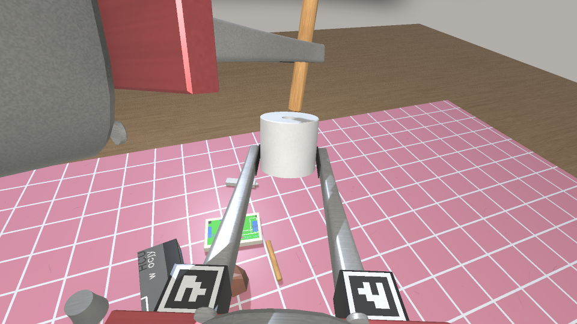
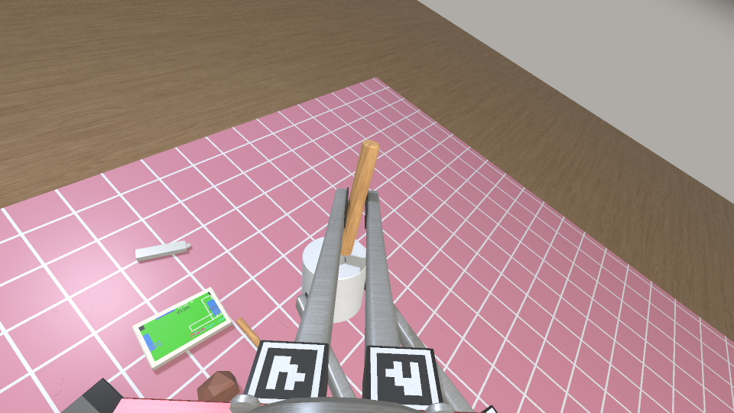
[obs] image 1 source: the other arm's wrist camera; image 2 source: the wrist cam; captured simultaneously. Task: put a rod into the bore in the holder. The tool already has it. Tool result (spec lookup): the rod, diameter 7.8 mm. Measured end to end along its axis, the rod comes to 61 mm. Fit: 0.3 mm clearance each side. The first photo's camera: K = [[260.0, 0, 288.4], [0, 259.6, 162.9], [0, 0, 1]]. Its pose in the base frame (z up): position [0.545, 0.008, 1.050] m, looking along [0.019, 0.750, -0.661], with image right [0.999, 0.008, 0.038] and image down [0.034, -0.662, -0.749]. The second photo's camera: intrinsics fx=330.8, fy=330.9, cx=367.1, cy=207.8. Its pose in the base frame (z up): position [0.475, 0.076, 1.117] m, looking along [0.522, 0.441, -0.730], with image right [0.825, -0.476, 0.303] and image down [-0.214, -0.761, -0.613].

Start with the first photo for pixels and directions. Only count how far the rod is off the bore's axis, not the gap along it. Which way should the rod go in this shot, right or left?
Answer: It should go left.
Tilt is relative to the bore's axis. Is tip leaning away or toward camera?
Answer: away
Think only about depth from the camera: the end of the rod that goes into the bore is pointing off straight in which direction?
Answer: Away from the camera
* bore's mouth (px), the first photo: (289, 117)
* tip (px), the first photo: (294, 110)
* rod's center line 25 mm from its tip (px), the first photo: (301, 65)
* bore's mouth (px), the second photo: (338, 259)
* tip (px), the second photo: (344, 251)
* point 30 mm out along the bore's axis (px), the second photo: (342, 211)
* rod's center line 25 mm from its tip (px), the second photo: (354, 212)
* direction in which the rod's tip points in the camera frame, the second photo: [-0.23, 0.83, 0.51]
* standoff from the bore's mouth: 4.2 mm
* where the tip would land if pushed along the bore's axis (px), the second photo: (343, 258)
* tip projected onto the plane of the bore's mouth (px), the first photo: (294, 118)
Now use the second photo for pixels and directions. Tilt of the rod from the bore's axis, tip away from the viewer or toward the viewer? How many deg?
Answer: 0°
